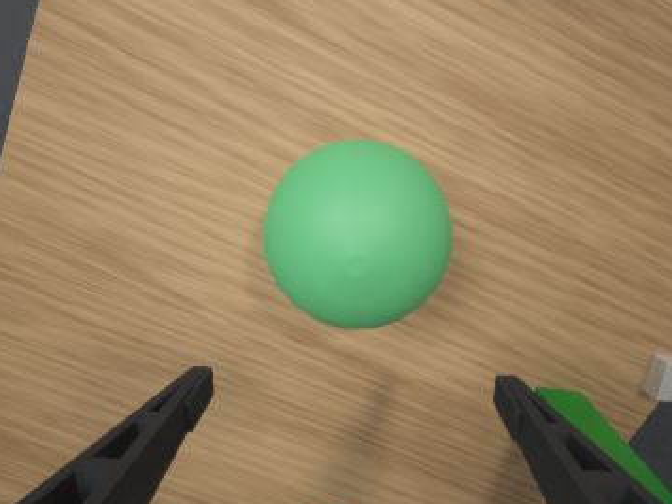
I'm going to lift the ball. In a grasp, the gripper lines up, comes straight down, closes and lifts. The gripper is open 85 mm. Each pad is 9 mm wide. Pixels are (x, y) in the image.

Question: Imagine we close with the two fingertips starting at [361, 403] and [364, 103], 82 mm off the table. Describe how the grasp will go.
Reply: The fingers miss it, and close on air.
